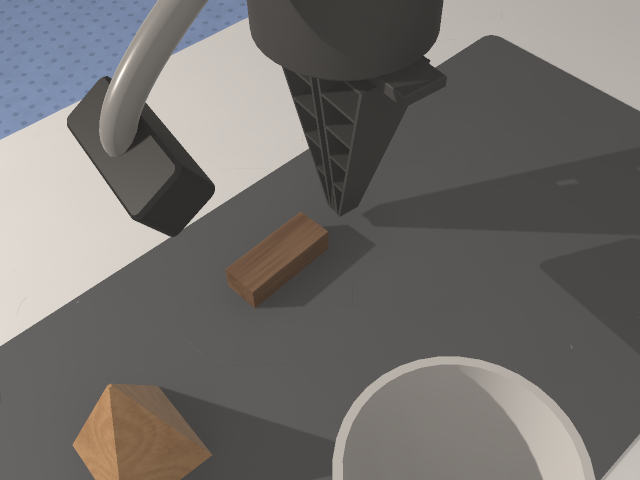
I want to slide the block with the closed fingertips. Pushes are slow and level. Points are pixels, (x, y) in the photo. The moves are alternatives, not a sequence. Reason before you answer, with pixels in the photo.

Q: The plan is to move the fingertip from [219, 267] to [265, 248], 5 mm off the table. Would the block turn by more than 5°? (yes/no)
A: Center of mass: [278, 258]
Looking along the push, its line passes 11 mm left of the center of mass.
The fingertip meets that side 72° from head-on, so it slides along it, and the force ends up near the center of mass.
Answer: no

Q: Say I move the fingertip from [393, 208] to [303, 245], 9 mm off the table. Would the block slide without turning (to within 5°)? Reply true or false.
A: Center of mass: [278, 258]
The line of the push goes through the center of mass.
That leaves almost no lever to turn it.
Answer: true
